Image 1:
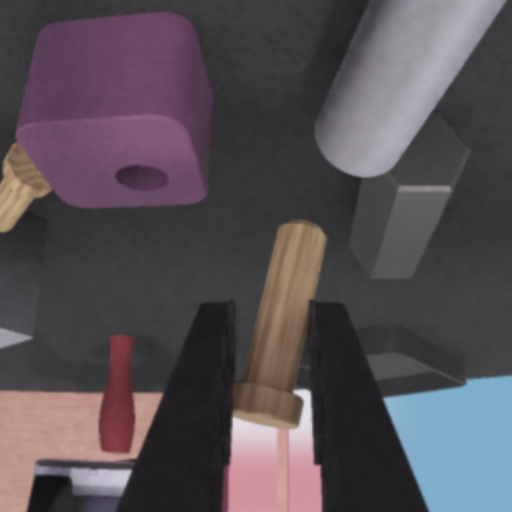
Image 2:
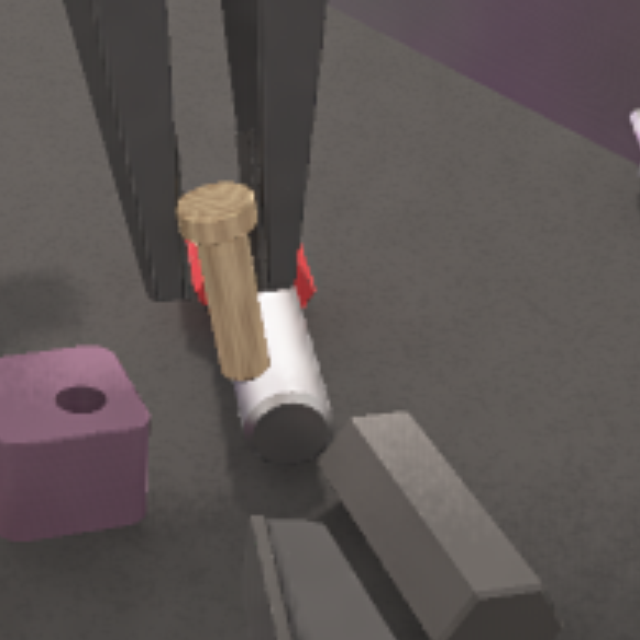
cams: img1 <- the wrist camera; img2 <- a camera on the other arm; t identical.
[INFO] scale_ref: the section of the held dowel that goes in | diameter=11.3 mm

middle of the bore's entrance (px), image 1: (141, 178)
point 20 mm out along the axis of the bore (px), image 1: (134, 259)
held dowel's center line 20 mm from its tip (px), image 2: (233, 299)

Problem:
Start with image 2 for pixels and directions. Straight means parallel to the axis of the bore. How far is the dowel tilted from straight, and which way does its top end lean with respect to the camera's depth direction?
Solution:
4 degrees, top end toward the camera

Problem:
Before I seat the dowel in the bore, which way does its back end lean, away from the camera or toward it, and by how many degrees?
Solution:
Toward the camera, by 4 degrees.
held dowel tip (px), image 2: (247, 372)
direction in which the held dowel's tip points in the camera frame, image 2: [0.25, 0.83, 0.51]
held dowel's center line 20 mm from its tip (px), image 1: (285, 307)
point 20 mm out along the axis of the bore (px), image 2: (80, 326)
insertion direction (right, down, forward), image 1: [0.00, -0.90, 0.43]
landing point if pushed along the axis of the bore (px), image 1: (303, 194)
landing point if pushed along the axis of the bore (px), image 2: (245, 402)

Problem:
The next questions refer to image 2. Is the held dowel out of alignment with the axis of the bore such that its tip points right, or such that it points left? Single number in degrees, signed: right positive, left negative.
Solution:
+12

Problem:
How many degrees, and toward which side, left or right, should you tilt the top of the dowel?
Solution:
12 degrees, right

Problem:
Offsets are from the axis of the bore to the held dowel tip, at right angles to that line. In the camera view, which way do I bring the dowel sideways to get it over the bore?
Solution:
To the left
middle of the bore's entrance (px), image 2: (80, 399)
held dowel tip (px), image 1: (304, 227)

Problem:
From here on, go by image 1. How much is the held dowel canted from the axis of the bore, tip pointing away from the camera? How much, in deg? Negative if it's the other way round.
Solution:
-1
